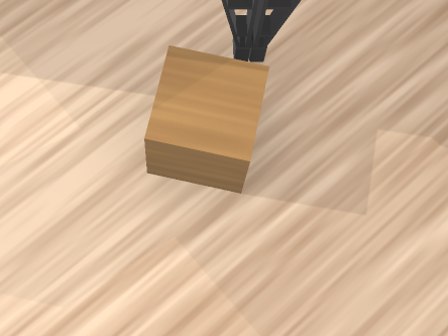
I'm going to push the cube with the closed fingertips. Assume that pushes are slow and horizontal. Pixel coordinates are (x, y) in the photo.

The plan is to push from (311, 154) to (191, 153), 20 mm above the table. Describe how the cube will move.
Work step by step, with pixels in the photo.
In the photo, it goes mostly left.
The center of mass is at (206, 121).
The push's line passes below the center of mass.
Pushing left, below the center of mass, turns it clockwise.
Answer: It slides, and turns clockwise by about 45° (seen from above).
